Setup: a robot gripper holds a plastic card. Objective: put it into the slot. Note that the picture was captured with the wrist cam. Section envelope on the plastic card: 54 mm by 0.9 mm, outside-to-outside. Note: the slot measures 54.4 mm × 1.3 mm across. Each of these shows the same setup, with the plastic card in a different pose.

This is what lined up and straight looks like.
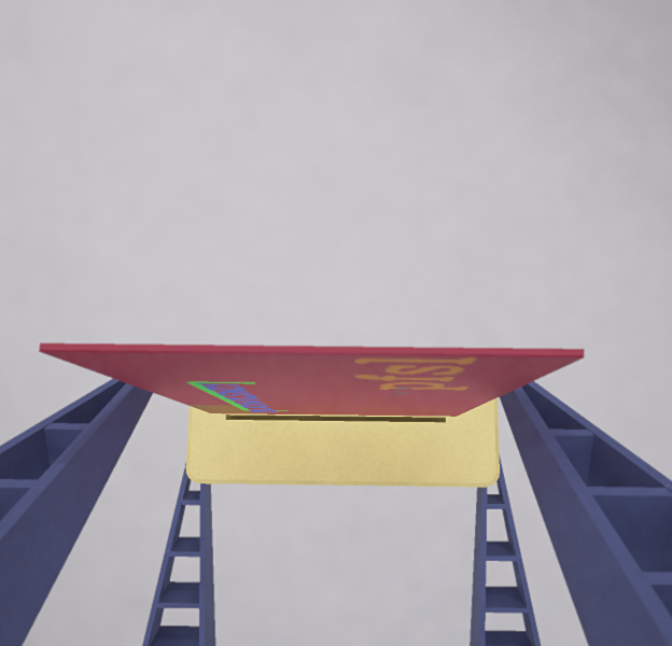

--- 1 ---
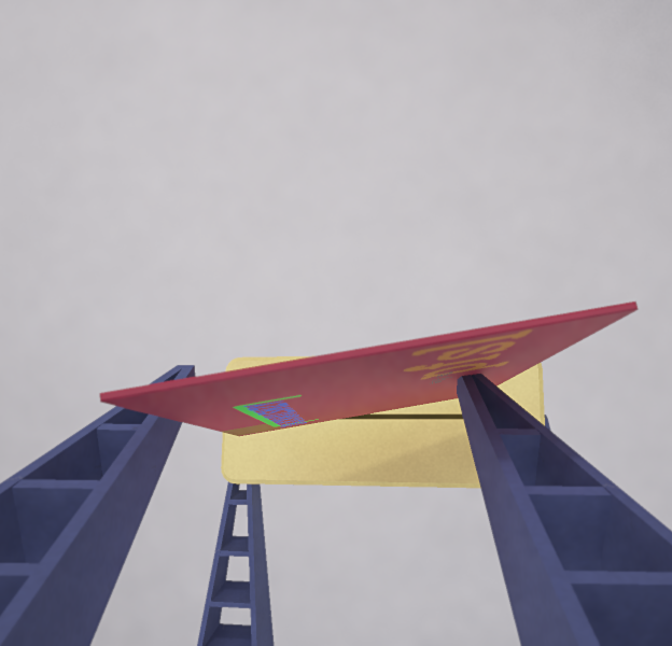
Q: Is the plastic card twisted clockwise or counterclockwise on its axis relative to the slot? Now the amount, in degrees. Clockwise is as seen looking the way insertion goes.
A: 10° counterclockwise
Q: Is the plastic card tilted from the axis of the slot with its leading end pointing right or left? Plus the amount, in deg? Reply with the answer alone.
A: 10° left
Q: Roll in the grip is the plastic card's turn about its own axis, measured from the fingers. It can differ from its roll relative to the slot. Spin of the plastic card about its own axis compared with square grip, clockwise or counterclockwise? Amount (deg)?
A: 10° counterclockwise
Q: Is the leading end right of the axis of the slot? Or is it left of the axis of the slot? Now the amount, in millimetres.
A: 0.0 mm
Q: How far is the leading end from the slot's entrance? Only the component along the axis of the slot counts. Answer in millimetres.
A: Unclear when looking along the axis: probably 9 to 26 mm. A look from the side would settle it.

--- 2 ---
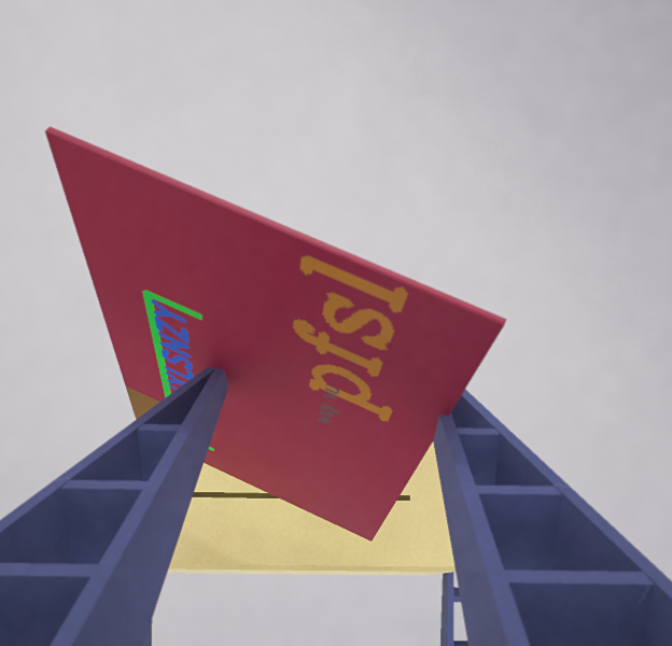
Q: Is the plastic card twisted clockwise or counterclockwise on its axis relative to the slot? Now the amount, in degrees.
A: 24° clockwise
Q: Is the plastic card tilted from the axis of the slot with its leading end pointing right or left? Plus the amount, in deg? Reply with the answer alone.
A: 4° left
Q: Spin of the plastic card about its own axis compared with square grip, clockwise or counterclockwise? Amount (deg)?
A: 22° clockwise
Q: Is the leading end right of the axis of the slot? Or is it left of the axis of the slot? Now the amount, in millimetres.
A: 7.8 mm left
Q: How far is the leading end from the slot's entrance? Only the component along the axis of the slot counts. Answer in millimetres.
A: Unclear when looking along the axis: probably 12 to 29 mm. A look from the side would settle it.

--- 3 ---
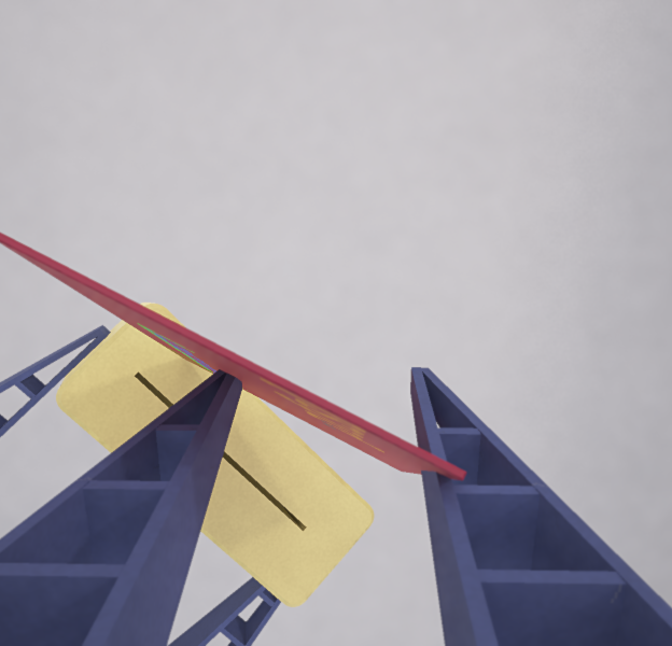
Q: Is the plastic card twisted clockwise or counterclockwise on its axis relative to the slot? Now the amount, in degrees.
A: 16° counterclockwise
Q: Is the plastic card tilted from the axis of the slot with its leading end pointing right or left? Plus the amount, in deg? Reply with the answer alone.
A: 19° right
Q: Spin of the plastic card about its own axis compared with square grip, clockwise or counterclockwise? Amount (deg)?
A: 26° clockwise
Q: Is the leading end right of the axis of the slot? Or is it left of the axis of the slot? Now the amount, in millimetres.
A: 13.2 mm right
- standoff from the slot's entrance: 10.7 mm

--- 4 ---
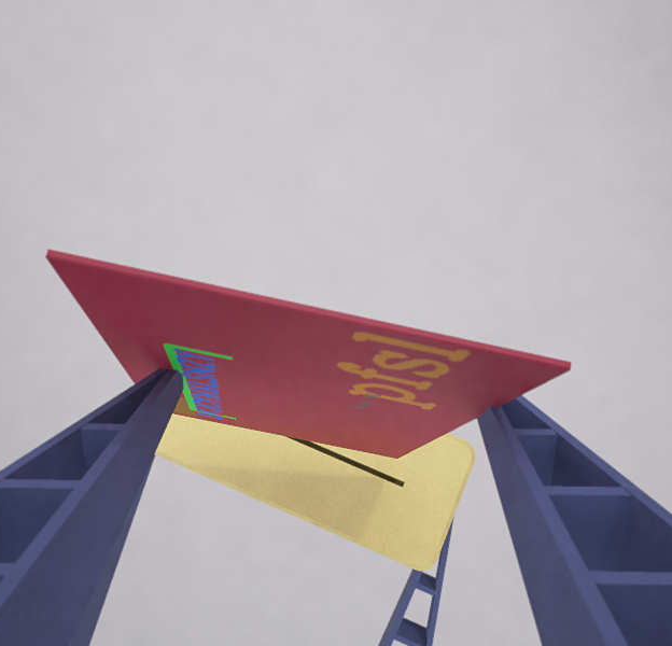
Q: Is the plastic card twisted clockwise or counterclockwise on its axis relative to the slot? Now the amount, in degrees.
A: 12° counterclockwise
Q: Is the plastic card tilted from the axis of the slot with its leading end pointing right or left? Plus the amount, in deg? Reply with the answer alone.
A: 9° left
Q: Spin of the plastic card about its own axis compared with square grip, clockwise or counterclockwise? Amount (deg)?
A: 9° clockwise
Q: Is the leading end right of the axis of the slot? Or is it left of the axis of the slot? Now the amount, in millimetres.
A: 2.9 mm left
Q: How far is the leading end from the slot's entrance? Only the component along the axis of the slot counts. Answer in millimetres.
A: Unclear when looking along the axis: probably 6 to 23 mm. A look from the side would settle it.

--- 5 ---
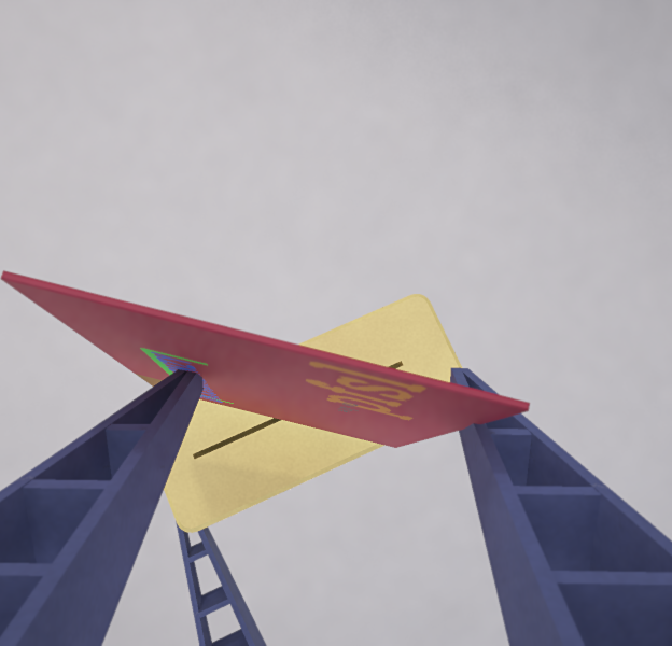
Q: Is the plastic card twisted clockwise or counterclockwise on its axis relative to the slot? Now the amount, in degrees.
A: 38° clockwise
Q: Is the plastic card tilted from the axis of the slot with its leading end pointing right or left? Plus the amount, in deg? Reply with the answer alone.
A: 4° left
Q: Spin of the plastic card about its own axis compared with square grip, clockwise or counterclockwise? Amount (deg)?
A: 13° clockwise
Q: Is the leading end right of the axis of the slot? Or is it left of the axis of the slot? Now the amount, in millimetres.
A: 4.1 mm left
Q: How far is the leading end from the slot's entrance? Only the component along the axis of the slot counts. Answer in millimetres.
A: Unclear when looking along the axis: probably 10 to 28 mm. A look from the side would settle it.

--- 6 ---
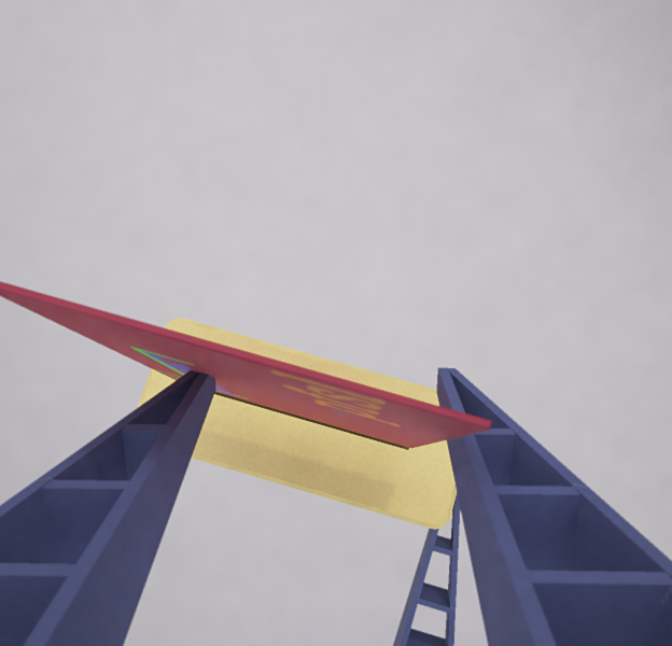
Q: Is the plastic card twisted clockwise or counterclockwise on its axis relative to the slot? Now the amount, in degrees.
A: 0°
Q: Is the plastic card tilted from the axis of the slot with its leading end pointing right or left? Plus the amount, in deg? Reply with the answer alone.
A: 0°
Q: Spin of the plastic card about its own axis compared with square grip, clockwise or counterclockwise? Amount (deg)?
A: 15° clockwise
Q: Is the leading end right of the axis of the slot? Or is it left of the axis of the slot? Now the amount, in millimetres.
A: 0.0 mm
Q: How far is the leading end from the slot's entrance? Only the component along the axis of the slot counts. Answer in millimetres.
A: Unclear when looking along the axis: probably 6 to 23 mm. A look from the side would settle it.

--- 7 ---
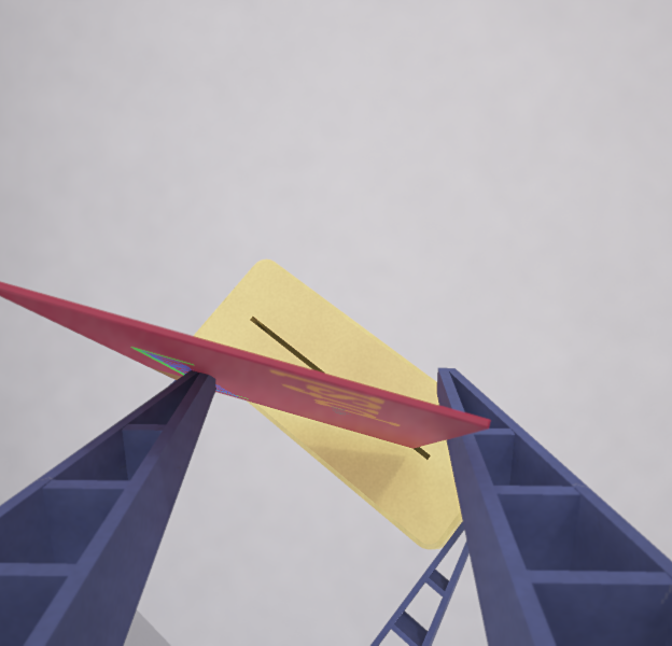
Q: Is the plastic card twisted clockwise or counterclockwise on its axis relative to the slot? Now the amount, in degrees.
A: 23° counterclockwise
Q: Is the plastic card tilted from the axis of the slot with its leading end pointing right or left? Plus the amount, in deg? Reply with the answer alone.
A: 9° left
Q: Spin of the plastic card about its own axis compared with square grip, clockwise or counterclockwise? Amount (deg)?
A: 15° clockwise
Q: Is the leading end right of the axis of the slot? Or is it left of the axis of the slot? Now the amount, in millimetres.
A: 7.8 mm left
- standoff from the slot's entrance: 7.3 mm
